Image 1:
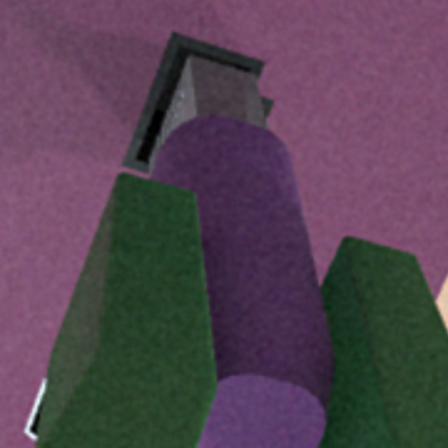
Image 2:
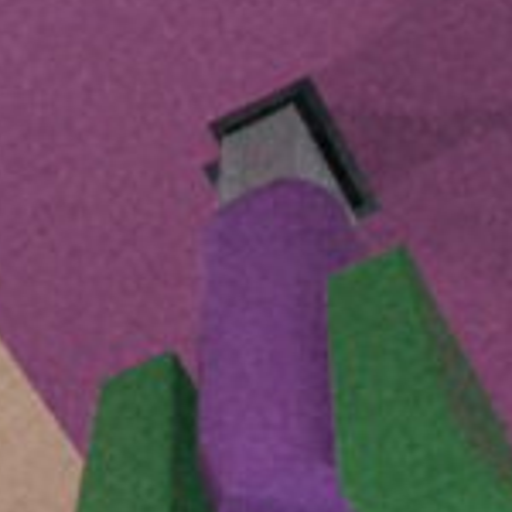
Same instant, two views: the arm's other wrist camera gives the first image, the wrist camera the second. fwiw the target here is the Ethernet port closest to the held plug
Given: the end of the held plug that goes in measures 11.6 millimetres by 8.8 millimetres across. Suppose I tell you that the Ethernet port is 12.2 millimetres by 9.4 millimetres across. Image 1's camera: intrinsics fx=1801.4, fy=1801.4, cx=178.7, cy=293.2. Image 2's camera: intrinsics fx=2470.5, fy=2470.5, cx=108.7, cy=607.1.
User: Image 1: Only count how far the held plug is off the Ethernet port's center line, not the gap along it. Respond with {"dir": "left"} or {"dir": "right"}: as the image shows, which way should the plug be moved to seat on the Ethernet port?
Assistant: {"dir": "left"}
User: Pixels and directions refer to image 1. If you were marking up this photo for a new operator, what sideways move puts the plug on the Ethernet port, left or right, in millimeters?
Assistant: Left, 1 mm
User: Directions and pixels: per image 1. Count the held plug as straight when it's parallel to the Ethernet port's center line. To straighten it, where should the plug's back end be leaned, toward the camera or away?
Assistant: It should be leaned toward the camera.
